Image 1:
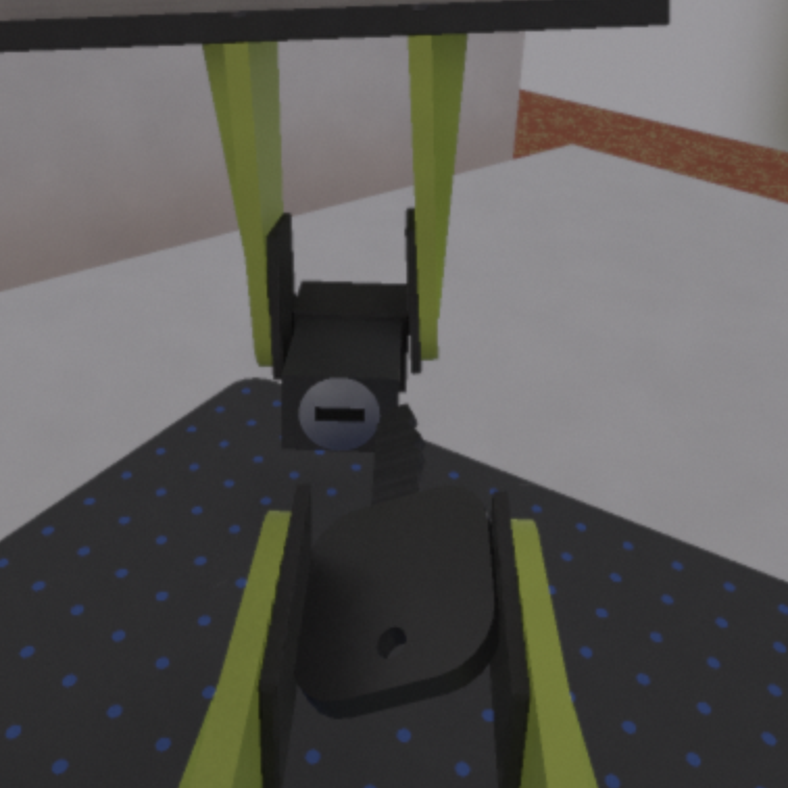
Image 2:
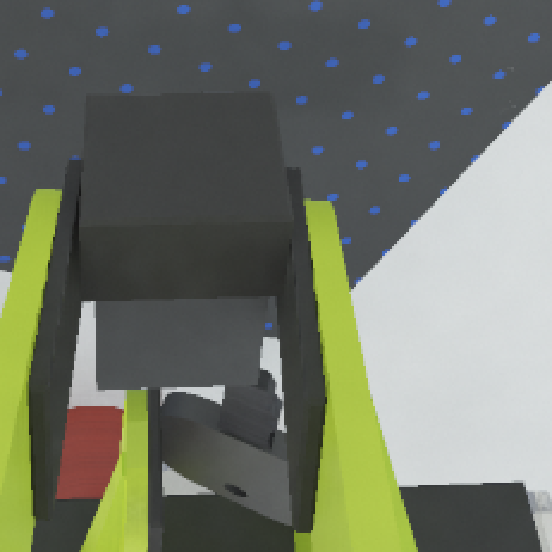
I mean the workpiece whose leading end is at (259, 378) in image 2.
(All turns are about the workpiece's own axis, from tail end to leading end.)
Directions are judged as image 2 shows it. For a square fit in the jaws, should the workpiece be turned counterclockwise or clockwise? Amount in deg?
22° counterclockwise
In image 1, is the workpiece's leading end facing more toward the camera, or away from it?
Away
